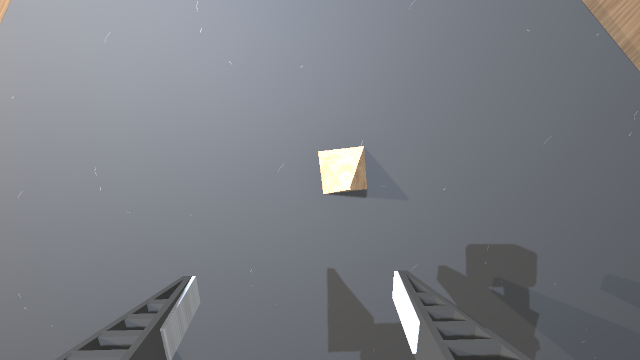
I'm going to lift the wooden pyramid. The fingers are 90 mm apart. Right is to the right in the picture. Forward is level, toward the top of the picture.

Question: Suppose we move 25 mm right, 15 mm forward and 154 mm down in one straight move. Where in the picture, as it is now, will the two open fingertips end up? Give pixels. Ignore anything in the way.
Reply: (283, 166) and (380, 164)

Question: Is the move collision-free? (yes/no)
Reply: yes

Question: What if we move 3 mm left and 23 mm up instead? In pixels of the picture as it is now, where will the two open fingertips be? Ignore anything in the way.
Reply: (167, 328) and (398, 322)

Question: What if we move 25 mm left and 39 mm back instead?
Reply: (157, 355) and (337, 349)

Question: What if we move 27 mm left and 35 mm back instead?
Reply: (152, 348) and (333, 343)

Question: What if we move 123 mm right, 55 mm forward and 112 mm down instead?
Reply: (404, 129) and (521, 127)

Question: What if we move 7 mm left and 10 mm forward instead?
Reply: (180, 271) and (379, 266)

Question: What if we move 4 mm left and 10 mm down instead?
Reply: (197, 276) and (379, 272)

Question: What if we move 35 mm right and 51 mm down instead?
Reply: (284, 234) and (428, 231)

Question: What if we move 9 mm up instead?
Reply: (190, 303) and (398, 297)
